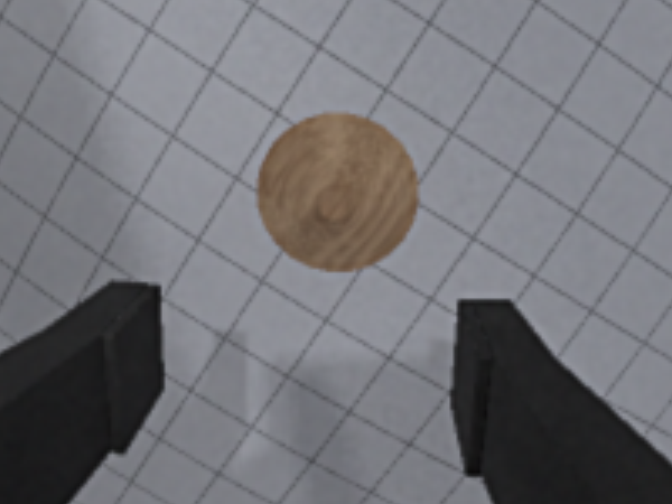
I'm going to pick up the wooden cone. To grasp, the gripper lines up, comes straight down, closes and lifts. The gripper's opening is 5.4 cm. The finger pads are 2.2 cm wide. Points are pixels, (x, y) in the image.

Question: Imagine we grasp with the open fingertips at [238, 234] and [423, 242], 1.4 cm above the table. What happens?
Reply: It slips out of the fingers as they lift.
